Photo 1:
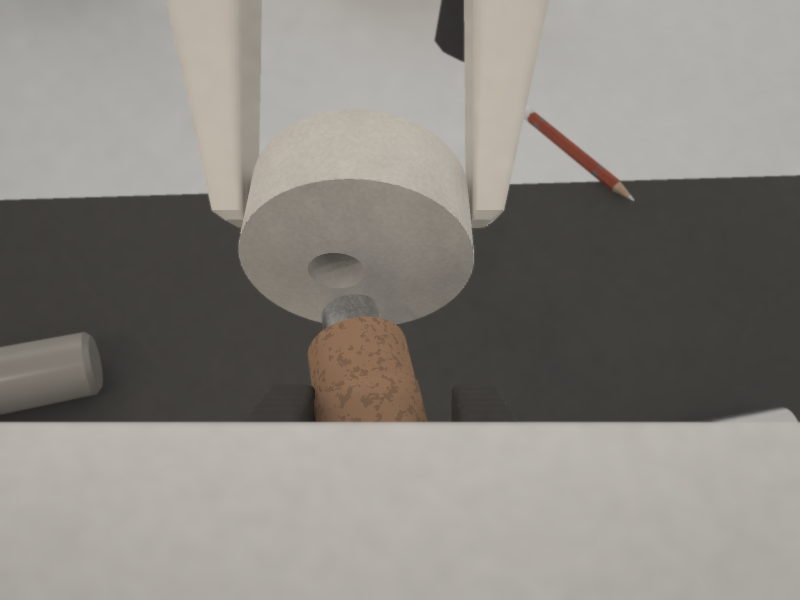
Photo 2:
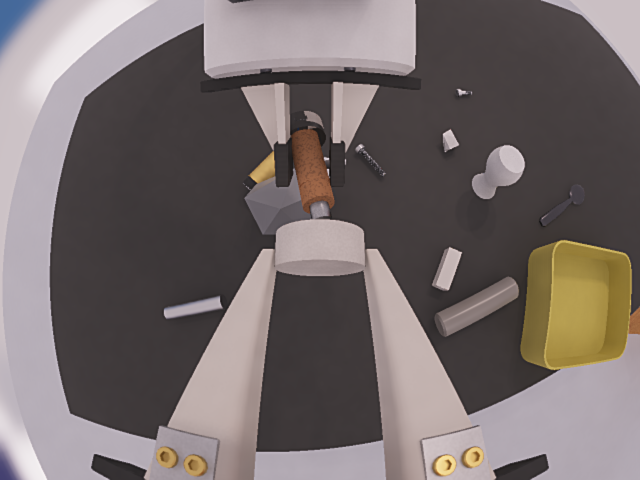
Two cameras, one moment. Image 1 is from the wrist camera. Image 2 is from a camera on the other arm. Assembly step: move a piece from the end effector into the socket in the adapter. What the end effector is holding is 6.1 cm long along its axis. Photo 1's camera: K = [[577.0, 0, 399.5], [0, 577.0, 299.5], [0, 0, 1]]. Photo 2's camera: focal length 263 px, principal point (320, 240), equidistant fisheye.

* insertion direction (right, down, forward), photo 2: [0.00, 0.96, -0.29]
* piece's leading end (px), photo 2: (322, 220)
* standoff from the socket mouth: 8.1 mm
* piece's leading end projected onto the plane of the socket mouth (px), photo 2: (322, 236)
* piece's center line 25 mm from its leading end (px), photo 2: (312, 176)
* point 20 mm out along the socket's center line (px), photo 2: (327, 197)
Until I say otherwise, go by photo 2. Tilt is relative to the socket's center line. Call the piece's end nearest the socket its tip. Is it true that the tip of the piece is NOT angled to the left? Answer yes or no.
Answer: yes
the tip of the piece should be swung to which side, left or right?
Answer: left
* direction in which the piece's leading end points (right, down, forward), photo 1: [-0.20, -0.81, 0.55]
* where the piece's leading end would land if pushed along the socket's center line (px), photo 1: (352, 272)
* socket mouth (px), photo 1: (336, 271)
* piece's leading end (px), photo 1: (349, 310)
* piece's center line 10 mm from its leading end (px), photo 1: (359, 362)
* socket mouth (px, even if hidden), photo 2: (328, 236)
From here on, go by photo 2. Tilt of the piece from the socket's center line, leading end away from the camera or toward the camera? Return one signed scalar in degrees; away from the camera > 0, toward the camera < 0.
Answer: -1
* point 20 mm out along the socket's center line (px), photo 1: (328, 372)
